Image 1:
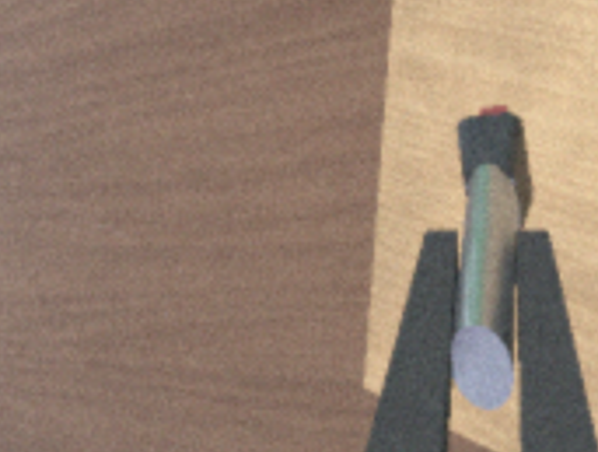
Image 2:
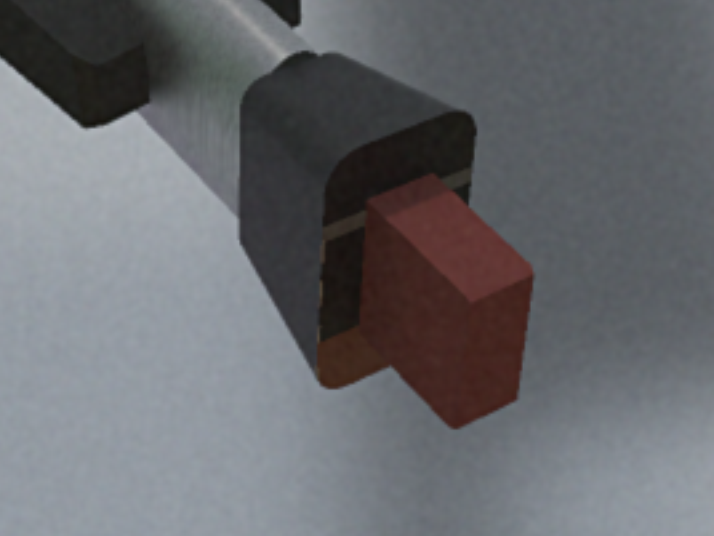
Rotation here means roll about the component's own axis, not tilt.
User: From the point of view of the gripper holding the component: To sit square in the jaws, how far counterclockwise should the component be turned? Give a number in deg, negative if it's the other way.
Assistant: -8.0
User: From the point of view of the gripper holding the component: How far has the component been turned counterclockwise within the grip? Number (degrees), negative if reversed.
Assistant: 8.0
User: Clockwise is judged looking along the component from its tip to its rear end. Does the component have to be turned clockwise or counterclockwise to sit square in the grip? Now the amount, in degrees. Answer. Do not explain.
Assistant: 8.0° counterclockwise
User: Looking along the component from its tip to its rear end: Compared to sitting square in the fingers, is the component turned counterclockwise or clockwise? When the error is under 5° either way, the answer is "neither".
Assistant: clockwise
